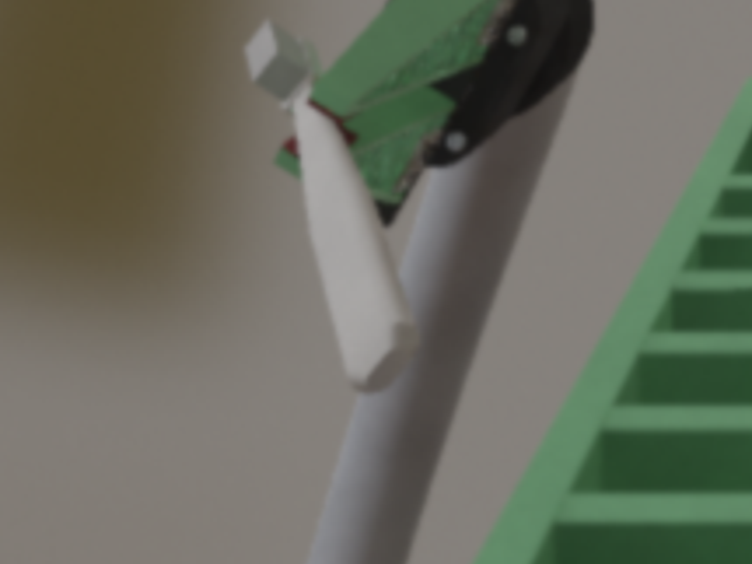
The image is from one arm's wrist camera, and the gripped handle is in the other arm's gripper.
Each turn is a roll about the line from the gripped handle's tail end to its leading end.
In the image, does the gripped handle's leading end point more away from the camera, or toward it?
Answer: toward

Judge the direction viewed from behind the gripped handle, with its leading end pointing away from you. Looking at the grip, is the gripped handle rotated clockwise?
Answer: no

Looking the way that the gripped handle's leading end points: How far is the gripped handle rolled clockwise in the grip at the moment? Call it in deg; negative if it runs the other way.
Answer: -10
